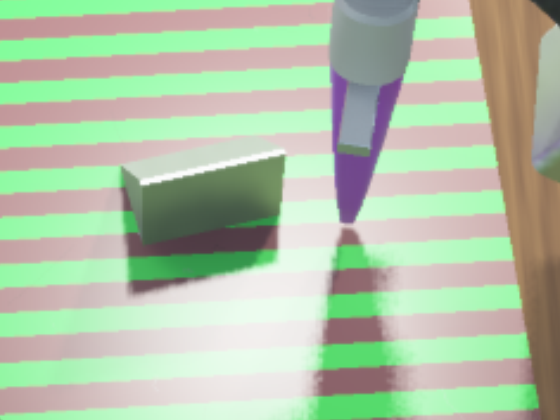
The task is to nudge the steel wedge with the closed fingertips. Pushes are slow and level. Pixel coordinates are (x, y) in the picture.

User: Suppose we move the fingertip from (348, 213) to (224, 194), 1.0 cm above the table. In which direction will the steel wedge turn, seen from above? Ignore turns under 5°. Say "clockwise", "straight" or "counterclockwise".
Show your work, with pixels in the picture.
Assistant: In the picture, it goes mostly left.
The center of mass is at (204, 181). Projected to the push's height, it's at (203, 189).
The push's line passes through the center of mass.
Pushing left, through the center of mass, slides it with almost no turn.
Answer: straight
